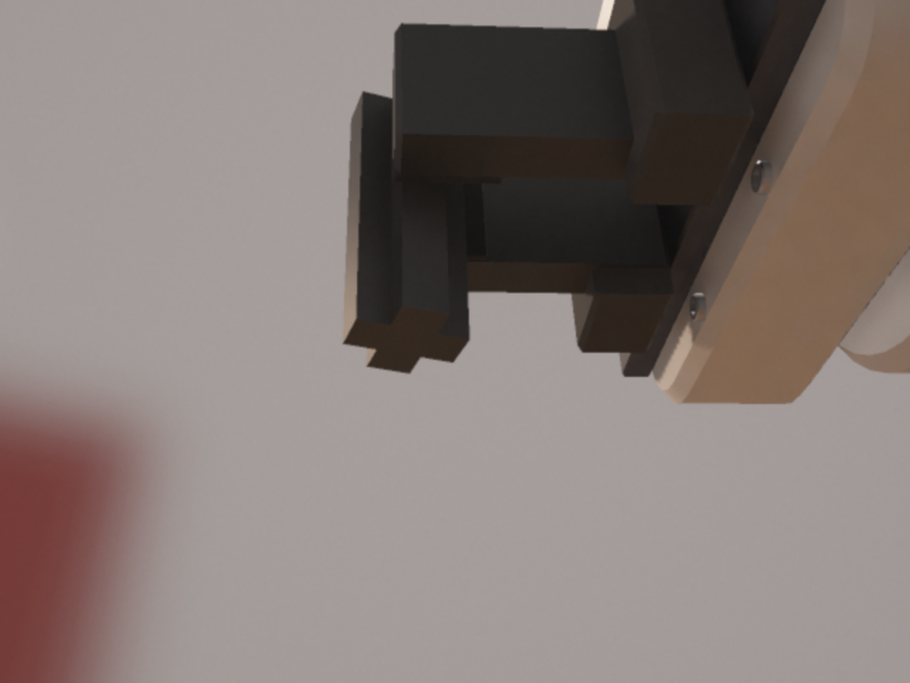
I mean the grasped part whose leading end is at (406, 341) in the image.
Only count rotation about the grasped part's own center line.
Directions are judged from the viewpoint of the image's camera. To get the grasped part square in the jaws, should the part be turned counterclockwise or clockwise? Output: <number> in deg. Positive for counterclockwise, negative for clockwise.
16

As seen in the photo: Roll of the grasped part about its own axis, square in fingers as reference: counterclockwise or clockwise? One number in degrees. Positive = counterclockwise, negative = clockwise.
-16

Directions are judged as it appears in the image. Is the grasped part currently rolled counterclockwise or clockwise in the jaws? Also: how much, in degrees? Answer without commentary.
16° clockwise
